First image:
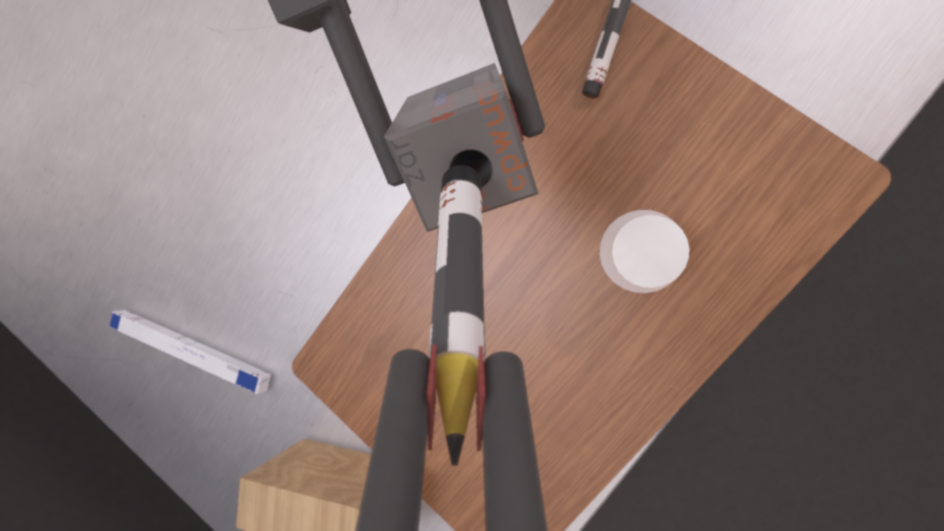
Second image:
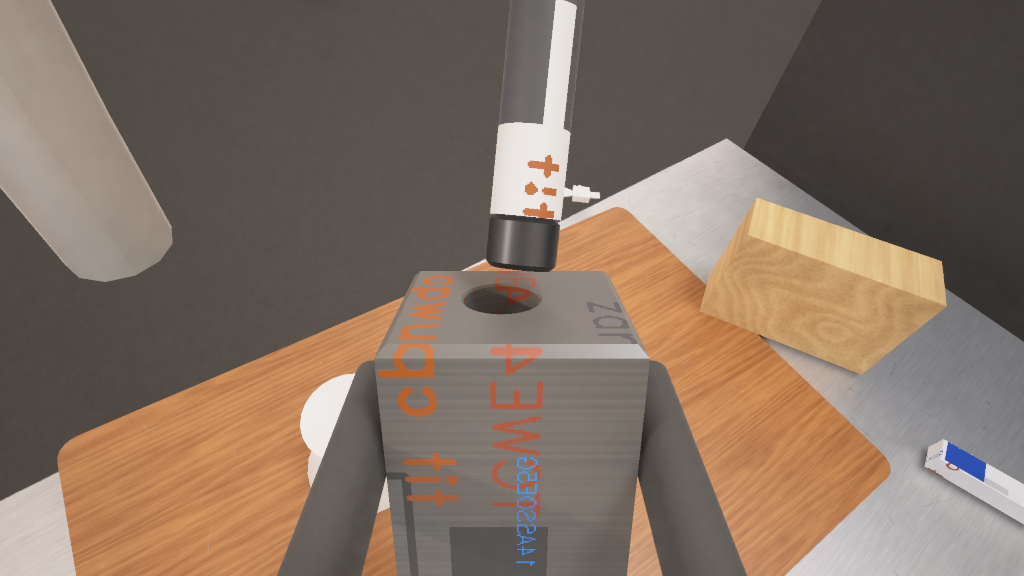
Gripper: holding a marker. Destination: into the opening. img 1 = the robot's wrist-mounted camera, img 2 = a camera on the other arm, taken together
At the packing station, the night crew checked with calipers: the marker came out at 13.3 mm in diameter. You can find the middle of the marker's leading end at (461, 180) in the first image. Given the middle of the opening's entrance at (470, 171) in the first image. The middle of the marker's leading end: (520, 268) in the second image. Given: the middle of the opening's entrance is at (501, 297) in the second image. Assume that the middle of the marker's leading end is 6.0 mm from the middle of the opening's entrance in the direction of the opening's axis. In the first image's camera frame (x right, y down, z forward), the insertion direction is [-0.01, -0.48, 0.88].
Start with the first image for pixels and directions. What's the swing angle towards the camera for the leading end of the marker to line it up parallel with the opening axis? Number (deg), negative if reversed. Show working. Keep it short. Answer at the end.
Leading end at (461, 180)
50 mm back along its center line: (458, 290)
If it were straight, that would be at (458, 247)
The difference has a component of 46.9 px farther from the camera
At about 3.4 px/mm, that's 46.9 / 3.4 = 13.8 mm
Its back end leans asin(13.8 / 50) = 16° that way, so its leading end points closer to the camera
Final answer: -16
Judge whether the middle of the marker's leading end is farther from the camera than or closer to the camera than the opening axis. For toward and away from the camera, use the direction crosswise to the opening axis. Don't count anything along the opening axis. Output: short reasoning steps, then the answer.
The first image: leading end at (461, 180), opening at (470, 171)
The second image: leading end at (520, 268), opening at (501, 297)
Let g be the gap along the axis, d the offset away from the first image's camera, and s the offset to the right in the first image
s ≈ -3.2 mm
In the first image it looks 3.1 mm out along the axis: 0.31 g + 0.95 d + 0.03 s = 3.1
In the second image it looks 5.5 mm out along the axis: 0.92 g + 0.35 d + 0.14 s = 5.5
Solving: g = 5.9 mm, d = 1.4 mm
Final answer: Farther
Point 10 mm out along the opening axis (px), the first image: (471, 180)
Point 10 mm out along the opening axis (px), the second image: (501, 248)
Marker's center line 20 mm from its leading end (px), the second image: (531, 160)
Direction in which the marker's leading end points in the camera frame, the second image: [-0.10, 0.99, 0.11]
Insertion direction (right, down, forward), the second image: [0.00, 0.93, 0.36]
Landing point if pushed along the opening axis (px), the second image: (520, 297)
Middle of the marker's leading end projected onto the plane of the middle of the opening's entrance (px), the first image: (461, 174)
